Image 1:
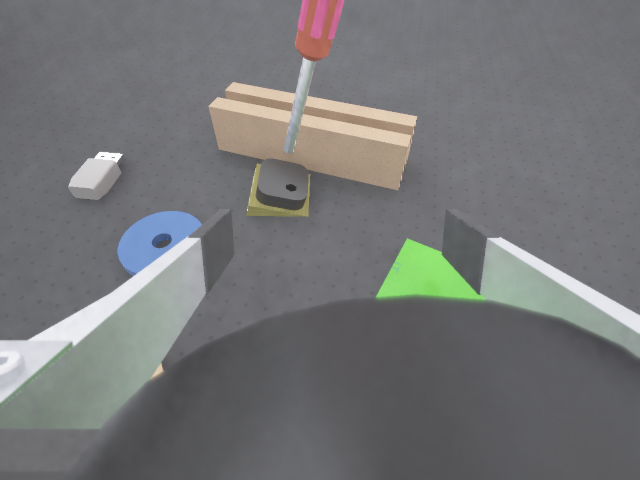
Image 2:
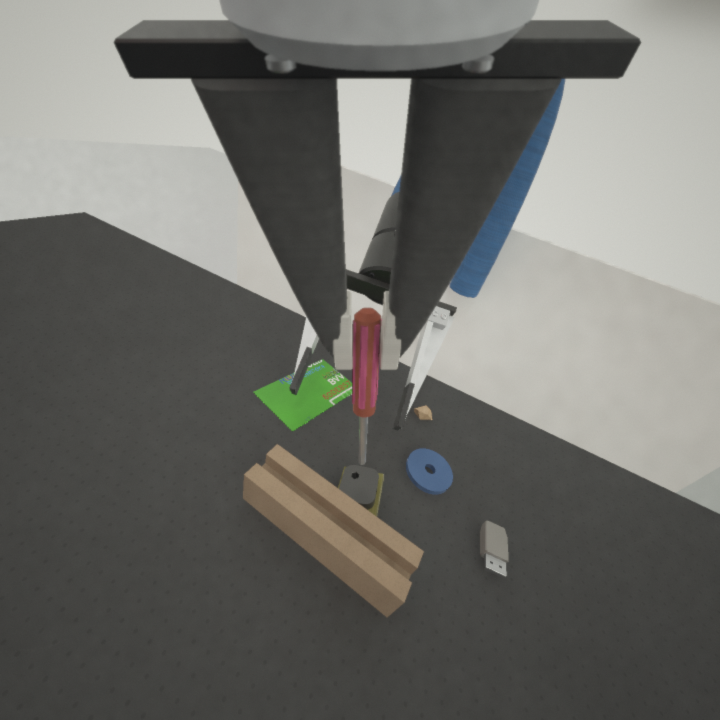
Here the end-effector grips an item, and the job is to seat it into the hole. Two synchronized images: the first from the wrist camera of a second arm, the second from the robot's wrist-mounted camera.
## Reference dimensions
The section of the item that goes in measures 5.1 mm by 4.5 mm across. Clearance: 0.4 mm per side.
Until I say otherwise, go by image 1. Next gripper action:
Twist the item 10° anticlockwise, as seen from its tail end. Shift the item 5.6 mm to the right and 2.1 mm toward the viewer. Then slide it straight in.
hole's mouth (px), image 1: [291, 187]
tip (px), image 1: [288, 150]
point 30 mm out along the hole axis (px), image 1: [303, 140]
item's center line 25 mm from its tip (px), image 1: [299, 104]
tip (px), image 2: [362, 462]
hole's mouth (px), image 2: [355, 475]
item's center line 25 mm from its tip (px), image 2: [363, 437]
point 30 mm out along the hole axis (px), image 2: [355, 448]
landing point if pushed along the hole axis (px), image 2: [361, 479]
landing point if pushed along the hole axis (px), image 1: [281, 181]

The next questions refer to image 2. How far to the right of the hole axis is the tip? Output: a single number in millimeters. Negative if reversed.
4.7

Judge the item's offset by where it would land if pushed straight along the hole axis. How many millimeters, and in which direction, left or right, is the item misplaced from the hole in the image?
4.7 mm, right
